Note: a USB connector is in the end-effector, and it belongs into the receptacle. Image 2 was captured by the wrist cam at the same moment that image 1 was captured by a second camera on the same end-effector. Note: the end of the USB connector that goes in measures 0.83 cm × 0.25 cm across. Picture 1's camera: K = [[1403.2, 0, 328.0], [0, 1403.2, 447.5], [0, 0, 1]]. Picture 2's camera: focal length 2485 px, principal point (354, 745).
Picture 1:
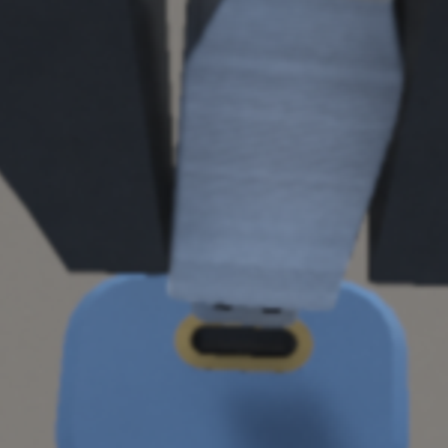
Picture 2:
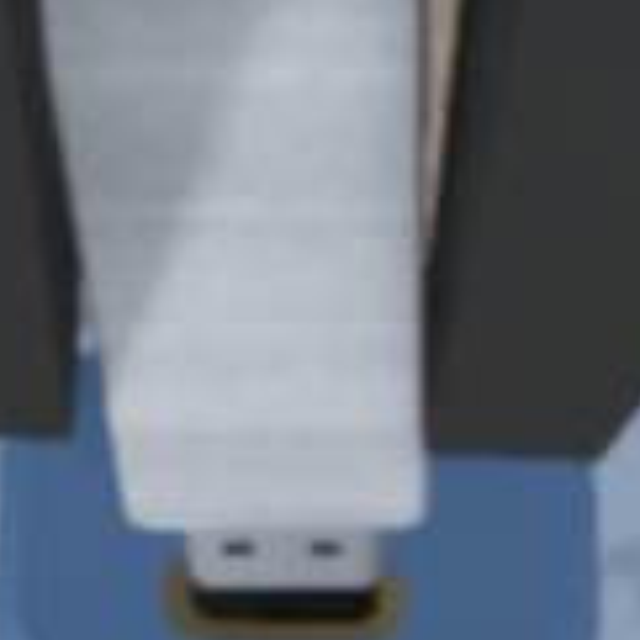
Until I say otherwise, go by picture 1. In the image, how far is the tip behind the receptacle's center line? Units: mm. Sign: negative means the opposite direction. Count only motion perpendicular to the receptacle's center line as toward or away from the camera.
0.6
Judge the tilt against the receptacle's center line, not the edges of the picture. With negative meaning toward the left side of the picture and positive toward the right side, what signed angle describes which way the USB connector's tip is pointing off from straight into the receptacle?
-3.7°
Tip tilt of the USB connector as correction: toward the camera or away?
As correction, the tip should be tilted 4.2° toward the camera.
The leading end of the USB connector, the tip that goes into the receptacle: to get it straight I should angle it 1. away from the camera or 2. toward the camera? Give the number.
2
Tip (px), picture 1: (244, 311)
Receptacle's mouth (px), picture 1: (244, 341)
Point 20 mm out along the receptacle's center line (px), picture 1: (248, 203)
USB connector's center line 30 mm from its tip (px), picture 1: (286, 96)
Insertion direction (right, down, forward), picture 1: [-0.07, 0.39, 0.92]
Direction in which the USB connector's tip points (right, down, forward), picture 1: [-0.13, 0.32, 0.94]
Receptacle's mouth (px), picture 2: (284, 596)
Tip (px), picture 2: (286, 566)
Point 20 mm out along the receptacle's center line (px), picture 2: (292, 342)
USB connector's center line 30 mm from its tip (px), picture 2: (242, 62)
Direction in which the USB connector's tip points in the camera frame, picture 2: [0.02, 0.48, 0.88]
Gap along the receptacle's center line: 3.9 mm
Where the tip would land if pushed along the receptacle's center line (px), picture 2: (285, 608)
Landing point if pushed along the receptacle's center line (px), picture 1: (243, 334)
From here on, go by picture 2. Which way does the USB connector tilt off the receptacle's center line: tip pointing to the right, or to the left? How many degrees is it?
Right, 3.8°
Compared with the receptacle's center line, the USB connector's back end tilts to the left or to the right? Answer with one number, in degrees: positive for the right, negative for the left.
-3.8
